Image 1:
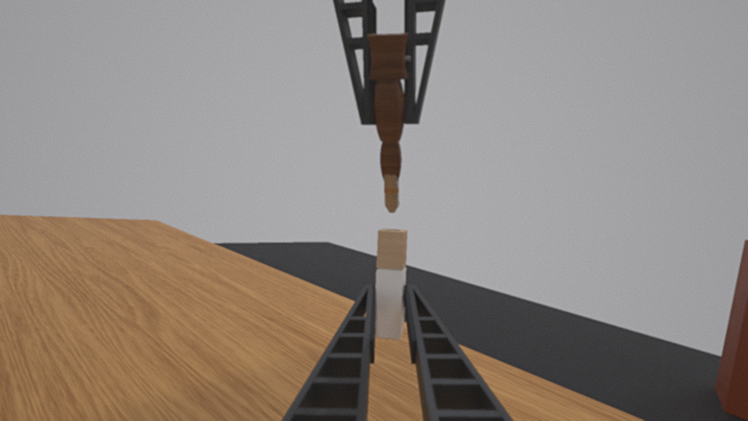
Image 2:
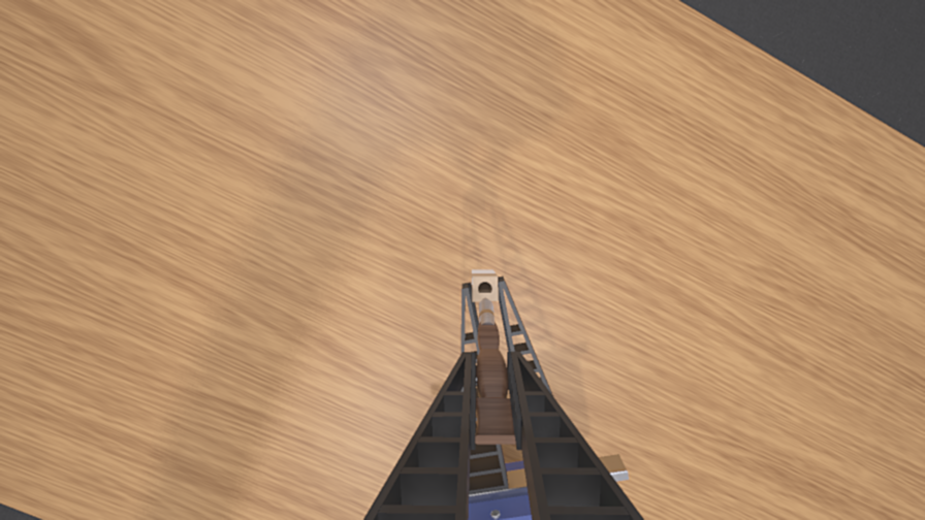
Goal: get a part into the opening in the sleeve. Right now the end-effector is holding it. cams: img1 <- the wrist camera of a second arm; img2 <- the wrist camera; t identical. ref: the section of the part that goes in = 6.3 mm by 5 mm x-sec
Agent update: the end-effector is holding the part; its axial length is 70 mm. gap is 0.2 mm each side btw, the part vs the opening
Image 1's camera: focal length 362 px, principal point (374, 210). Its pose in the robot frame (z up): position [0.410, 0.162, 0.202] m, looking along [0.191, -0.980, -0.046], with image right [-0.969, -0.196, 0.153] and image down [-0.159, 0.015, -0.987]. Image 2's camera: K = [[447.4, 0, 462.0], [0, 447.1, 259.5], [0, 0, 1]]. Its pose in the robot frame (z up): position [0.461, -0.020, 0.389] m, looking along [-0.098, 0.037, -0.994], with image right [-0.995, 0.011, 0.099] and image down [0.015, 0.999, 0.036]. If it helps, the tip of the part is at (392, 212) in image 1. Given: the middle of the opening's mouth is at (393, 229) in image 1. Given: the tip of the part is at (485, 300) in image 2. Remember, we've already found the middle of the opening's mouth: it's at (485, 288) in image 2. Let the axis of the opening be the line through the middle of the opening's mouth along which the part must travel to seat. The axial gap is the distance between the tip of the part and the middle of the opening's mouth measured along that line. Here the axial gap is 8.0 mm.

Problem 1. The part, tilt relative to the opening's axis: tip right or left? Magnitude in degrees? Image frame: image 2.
1 deg left

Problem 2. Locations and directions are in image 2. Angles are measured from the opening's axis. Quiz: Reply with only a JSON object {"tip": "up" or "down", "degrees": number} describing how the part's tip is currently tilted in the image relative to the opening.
{"tip": "up", "degrees": 30}

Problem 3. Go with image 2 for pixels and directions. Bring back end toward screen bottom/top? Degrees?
Toward screen top, 30°

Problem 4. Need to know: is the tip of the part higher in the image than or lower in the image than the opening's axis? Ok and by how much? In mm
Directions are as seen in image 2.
4 mm lower

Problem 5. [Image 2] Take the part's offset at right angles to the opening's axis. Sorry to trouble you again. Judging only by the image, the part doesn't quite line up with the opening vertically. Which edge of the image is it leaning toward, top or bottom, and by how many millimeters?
Bottom, 4 mm

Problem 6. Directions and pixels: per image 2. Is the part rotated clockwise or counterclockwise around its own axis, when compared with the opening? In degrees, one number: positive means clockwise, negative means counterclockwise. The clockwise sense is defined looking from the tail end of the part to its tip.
+2
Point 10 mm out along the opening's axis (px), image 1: (394, 207)
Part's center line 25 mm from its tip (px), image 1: (390, 159)
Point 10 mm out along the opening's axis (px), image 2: (485, 291)
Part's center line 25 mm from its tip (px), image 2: (488, 338)
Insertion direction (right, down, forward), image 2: [0.02, -0.04, 1.00]
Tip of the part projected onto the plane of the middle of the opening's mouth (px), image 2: (484, 297)
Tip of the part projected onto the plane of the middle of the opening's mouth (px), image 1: (391, 230)

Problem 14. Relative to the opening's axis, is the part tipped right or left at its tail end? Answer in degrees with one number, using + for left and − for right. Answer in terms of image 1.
+3

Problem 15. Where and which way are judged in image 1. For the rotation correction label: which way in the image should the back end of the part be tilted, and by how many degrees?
Right, 3°
